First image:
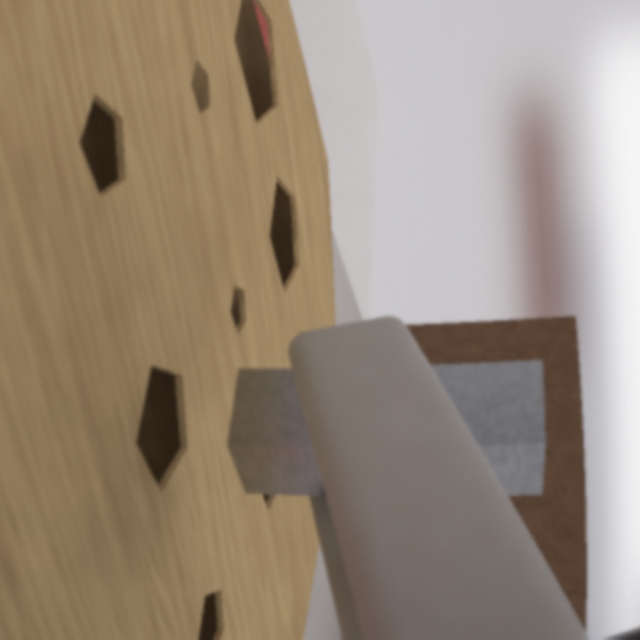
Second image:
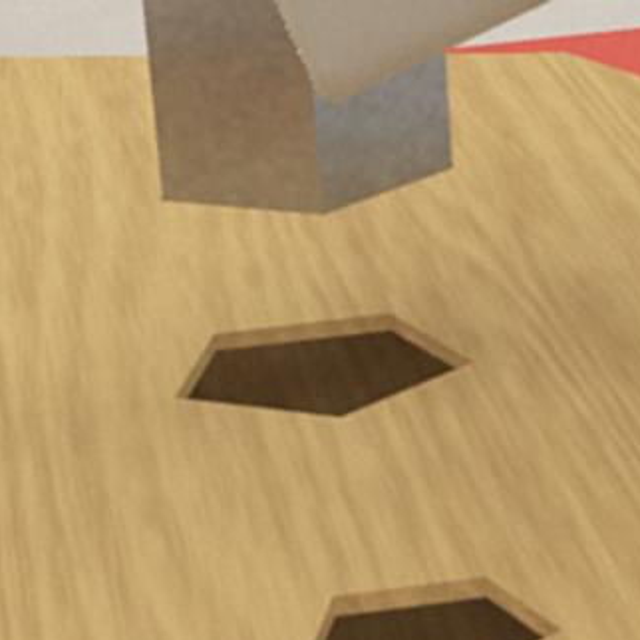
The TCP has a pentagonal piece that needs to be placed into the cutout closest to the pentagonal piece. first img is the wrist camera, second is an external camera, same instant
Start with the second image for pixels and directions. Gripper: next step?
It's lined up and straight, so push it straight in.

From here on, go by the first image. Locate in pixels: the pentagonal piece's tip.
(248,426)

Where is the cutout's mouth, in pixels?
(164,424)

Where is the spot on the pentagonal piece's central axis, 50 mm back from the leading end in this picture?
(507,424)

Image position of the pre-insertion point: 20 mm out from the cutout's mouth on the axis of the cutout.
(259,427)

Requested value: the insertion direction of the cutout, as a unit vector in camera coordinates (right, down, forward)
[-0.94, 0.07, 0.33]

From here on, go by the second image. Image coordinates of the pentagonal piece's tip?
(302,171)

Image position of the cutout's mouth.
(318,363)

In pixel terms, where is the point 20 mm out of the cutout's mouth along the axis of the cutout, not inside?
(300,146)

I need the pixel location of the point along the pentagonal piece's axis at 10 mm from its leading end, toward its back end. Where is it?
(293,59)

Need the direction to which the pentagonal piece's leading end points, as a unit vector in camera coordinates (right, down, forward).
[0.07, 0.91, 0.40]

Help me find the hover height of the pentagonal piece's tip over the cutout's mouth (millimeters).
17.8 mm

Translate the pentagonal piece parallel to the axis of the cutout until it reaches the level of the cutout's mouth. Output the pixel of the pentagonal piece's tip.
(318,363)

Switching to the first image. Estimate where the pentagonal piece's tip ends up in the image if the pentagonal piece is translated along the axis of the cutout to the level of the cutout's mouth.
(164,424)
